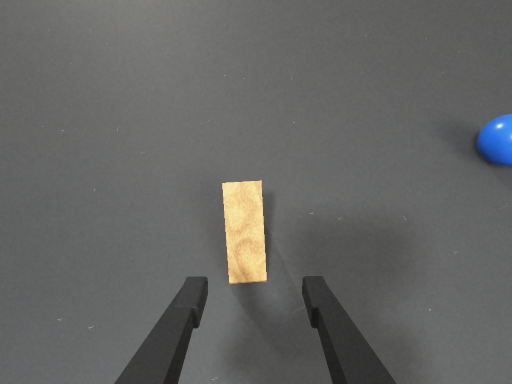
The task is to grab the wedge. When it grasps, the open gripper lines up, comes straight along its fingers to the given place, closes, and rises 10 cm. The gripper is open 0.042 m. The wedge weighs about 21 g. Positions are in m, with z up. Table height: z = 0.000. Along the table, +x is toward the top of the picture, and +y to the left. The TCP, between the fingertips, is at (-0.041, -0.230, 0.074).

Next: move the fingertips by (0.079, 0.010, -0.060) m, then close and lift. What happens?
It's held firmly, and lifts cleanly.

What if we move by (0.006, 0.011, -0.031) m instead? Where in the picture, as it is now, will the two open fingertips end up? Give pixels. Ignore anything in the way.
(196, 289) and (273, 289)

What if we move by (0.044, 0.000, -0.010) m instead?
(217, 209) and (292, 209)
